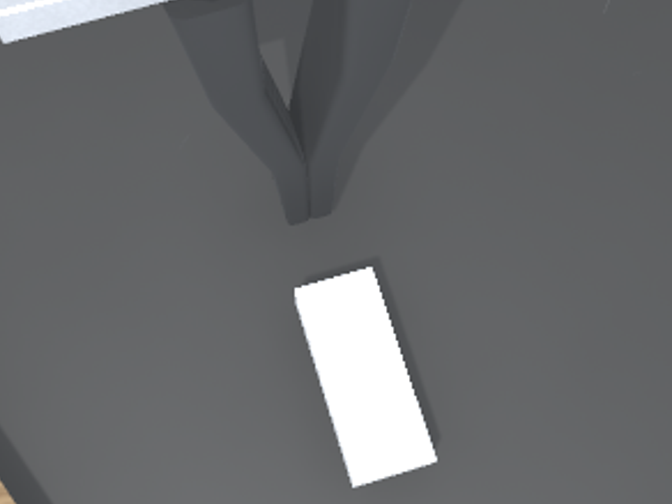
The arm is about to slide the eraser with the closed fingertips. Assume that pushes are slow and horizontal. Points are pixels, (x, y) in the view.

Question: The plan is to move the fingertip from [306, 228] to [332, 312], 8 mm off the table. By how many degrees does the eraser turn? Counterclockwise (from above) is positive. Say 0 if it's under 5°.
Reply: 0
